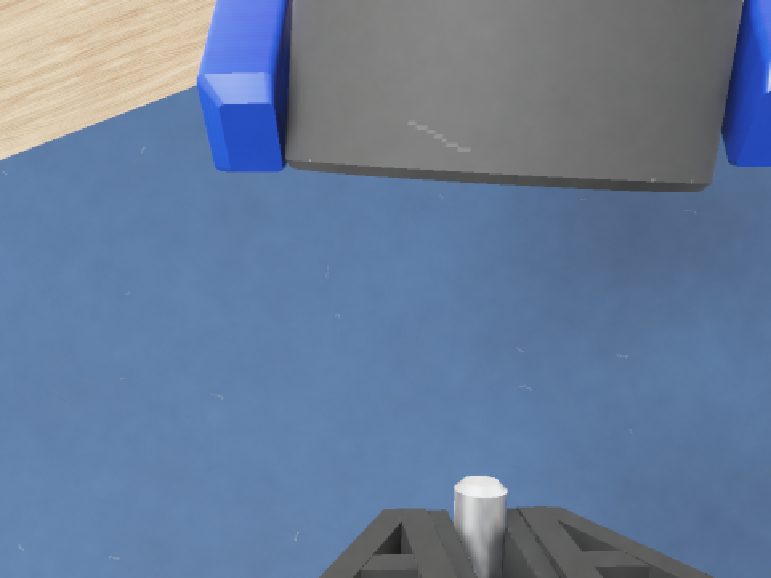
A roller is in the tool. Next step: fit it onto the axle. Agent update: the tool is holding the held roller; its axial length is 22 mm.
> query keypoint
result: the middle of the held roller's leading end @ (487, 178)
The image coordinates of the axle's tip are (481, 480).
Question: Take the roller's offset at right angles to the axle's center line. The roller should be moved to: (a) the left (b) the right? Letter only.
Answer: b

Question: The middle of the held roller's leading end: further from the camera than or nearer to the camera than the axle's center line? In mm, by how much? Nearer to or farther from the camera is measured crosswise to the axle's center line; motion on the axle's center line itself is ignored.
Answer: 1.4 mm nearer

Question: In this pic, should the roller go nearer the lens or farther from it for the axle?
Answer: Farther

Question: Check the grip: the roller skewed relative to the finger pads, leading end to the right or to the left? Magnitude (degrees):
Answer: 4 degrees left

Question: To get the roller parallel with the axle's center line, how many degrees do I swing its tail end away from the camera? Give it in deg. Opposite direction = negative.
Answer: 0

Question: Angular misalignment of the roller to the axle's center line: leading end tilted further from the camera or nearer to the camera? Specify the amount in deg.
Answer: 0 degrees
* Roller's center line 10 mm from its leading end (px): (499, 69)
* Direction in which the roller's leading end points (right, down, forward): [-0.05, 0.97, 0.25]
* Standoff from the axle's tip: 31.2 mm
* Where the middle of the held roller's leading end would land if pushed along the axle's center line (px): (473, 484)
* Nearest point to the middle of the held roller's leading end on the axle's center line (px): (495, 178)
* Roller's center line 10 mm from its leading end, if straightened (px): (491, 69)
